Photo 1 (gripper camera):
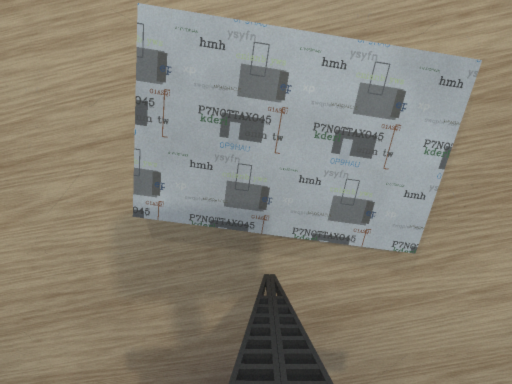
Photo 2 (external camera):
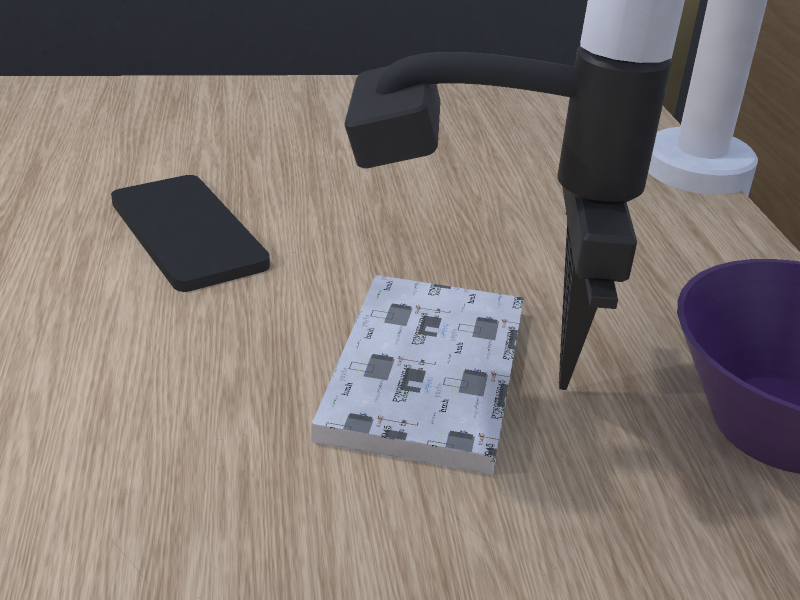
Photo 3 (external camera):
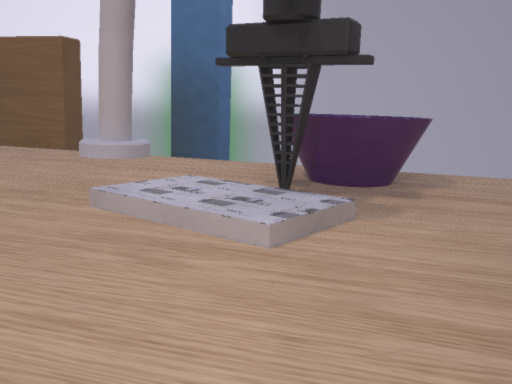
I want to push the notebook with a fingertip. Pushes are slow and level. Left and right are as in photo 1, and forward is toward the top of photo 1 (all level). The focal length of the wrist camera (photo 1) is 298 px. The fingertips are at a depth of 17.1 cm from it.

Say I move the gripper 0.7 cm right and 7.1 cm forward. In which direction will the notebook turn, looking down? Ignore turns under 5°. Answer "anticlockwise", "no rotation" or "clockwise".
no rotation

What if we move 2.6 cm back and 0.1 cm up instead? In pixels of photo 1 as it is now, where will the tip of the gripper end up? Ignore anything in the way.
(268, 316)

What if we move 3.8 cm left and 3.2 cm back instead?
(206, 323)

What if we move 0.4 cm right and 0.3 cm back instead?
(275, 281)
